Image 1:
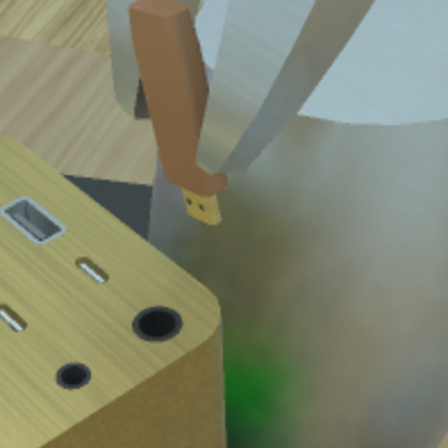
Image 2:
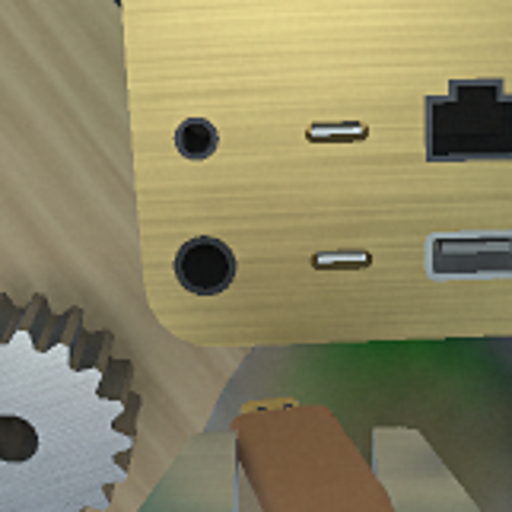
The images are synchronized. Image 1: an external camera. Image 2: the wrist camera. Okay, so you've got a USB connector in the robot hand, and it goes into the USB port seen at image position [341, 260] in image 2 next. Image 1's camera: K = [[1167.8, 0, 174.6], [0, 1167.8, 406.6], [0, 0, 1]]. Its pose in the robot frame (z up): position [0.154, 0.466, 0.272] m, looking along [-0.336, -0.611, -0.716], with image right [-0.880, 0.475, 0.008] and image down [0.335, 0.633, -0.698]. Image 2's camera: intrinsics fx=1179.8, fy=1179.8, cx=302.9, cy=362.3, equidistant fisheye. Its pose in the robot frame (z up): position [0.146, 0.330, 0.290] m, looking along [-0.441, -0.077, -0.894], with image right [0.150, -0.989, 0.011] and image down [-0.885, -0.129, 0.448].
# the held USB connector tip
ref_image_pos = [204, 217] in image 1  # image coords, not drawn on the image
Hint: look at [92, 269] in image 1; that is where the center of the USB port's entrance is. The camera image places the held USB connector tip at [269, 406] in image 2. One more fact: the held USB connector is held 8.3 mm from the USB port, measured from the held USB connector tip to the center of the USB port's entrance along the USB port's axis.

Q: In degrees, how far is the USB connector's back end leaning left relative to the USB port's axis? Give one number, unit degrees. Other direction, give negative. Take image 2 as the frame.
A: -14
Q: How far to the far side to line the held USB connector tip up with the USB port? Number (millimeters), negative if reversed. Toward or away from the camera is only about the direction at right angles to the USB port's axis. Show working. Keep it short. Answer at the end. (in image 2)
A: Image 2: tip at [269, 406], USB port at [341, 260]
Image 1: tip at [204, 217], USB port at [92, 269]
Let g be the gap along the axis, d the offset away from image 2's camera, and s the offset to the right in image 2
s ≈ -10.5 mm
In image 2 it looks 18.6 mm out along the axis: 0.29 g + 0.95 d + 0.11 s = 18.6
In image 1 it looks 6.2 mm out along the axis: 0.75 g + 0.33 d + 0.58 s = 6.2
Solving: g = 8.4 mm, d = 18.2 mm
=> -18.2
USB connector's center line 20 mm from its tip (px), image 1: [181, 113]
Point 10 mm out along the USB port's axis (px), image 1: [85, 227]
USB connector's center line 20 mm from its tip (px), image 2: [305, 469]
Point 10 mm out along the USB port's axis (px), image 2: [344, 282]
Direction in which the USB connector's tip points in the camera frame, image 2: [-0.25, -0.35, 0.90]
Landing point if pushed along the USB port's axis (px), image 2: [270, 383]
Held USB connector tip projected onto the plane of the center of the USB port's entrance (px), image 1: [206, 253]
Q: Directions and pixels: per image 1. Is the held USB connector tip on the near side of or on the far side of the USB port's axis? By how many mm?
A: 1.4 mm to the far side
